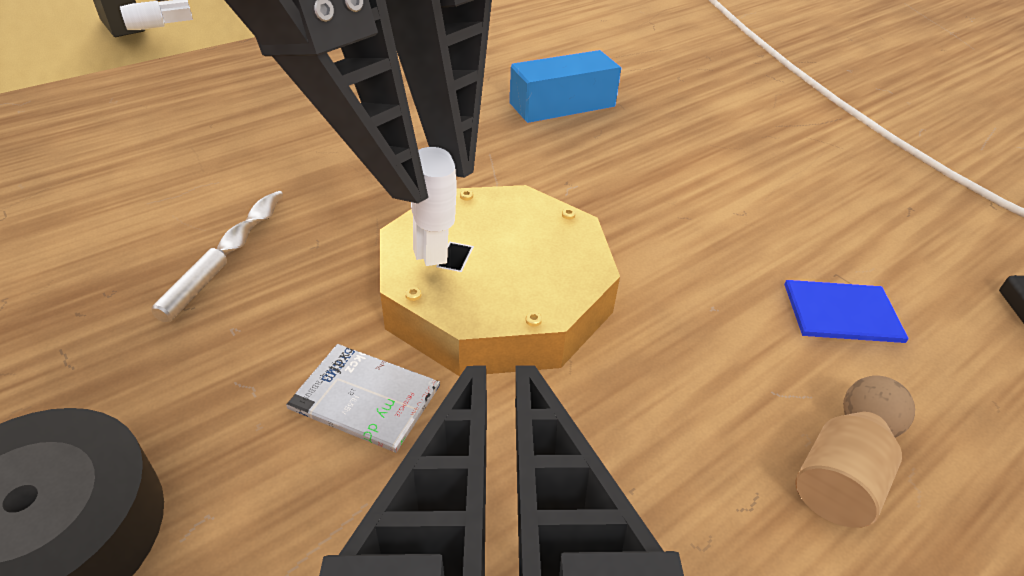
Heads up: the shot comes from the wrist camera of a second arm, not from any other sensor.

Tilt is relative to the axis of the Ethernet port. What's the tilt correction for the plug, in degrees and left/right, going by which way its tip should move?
3° right
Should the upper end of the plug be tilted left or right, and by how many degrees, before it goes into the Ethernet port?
Left, 3 degrees
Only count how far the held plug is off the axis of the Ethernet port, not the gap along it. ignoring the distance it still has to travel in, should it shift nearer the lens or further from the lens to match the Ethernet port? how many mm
further from the lens, 3.1 mm
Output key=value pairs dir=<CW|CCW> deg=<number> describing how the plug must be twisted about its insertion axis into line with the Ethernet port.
dir=CW deg=33
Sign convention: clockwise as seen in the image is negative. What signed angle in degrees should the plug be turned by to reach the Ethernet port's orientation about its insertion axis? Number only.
-33
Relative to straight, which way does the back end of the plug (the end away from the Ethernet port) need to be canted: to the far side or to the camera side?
Far side
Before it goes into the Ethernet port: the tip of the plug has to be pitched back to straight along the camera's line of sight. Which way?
Toward the lens
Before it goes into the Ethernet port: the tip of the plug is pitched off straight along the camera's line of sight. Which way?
Away from the lens
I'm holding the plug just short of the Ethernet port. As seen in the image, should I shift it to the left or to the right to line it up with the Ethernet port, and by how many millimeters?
To the right, 7.3 mm
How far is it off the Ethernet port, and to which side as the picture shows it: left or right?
7.3 mm to the left
